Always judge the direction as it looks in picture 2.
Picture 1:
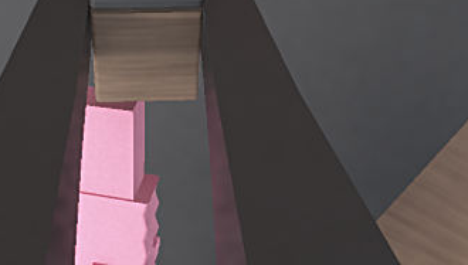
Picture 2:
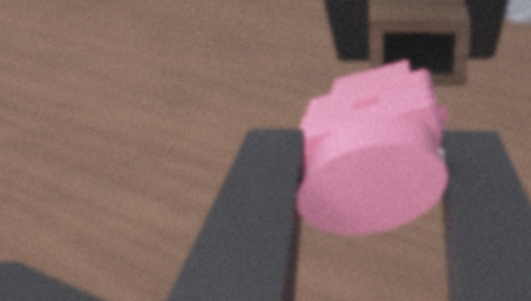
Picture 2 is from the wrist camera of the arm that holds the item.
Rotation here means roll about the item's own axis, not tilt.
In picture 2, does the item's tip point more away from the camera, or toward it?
Away
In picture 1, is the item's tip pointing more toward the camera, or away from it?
Toward
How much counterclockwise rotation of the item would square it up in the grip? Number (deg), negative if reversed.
-16
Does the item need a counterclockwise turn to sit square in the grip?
No
